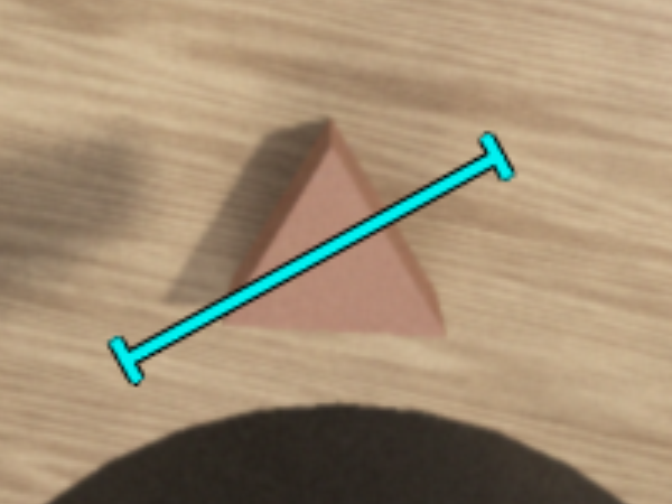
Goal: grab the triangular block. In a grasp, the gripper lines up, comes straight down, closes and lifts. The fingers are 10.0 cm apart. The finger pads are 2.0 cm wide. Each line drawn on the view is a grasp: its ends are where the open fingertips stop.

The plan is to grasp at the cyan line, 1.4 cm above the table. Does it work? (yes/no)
yes
